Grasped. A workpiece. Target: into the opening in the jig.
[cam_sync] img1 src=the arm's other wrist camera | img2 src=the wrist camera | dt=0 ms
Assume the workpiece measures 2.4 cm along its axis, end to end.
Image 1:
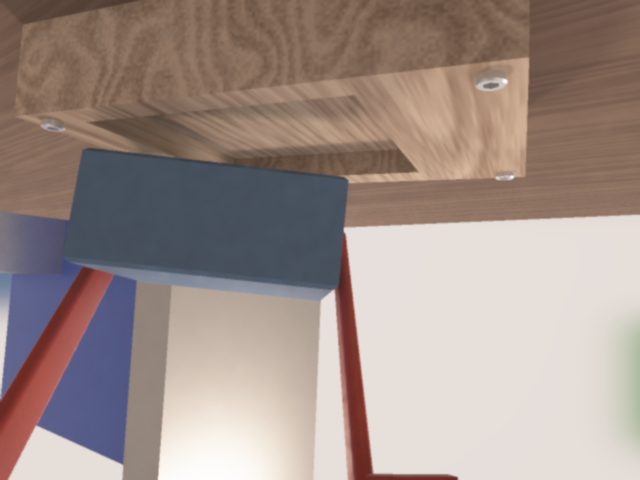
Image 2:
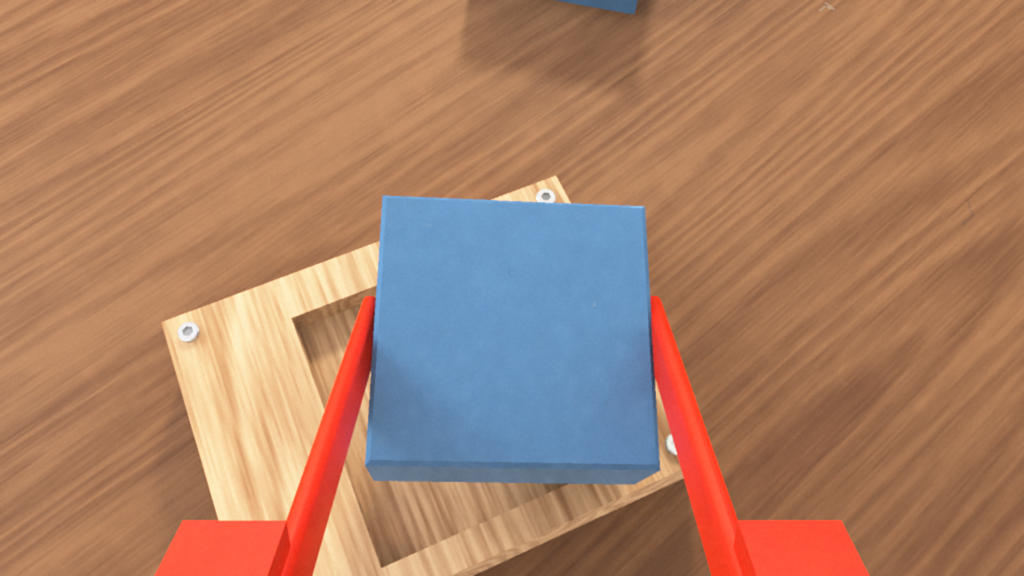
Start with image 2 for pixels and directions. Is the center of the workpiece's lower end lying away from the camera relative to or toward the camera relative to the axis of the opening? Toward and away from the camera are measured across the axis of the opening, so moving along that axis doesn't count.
away

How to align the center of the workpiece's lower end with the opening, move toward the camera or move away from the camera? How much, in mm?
toward, 1.6 mm

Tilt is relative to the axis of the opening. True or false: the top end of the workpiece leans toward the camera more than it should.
True

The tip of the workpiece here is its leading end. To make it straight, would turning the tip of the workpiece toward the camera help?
Yes

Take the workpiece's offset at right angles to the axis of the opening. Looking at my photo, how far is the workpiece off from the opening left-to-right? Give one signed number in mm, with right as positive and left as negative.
+10.4 mm

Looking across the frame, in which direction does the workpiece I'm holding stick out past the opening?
To the right.

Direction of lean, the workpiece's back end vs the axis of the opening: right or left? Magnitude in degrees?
right, 3 degrees

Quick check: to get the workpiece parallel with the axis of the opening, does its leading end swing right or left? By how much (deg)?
right, 3 degrees

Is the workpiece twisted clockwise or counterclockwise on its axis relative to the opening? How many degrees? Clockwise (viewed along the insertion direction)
clockwise, 24 degrees

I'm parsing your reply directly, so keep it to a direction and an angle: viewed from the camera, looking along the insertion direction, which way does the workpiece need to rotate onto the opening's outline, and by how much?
counterclockwise 24°
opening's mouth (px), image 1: x=274, y=150
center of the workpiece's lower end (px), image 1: x=233, y=193
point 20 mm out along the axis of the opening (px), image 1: x=270, y=227
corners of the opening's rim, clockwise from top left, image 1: x=86, y=122, x=354, y=94, x=419, y=172, x=232, y=180
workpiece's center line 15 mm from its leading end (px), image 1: x=225, y=250
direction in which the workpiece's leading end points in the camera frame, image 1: [0.10, -0.98, 0.16]
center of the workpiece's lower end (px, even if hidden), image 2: x=506, y=357
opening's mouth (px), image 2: x=461, y=382
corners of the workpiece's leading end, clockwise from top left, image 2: x=392, y=243, x=618, y=252, x=628, y=480, x=378, y=476
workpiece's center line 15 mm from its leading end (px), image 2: x=511, y=338
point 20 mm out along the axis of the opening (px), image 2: x=457, y=353
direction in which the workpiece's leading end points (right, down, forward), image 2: [-0.08, 0.35, 0.93]
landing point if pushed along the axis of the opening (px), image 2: x=505, y=374
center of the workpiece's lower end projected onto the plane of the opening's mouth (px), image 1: x=235, y=150

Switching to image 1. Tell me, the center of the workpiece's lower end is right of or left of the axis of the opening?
left

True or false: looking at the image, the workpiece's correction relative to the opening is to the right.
True
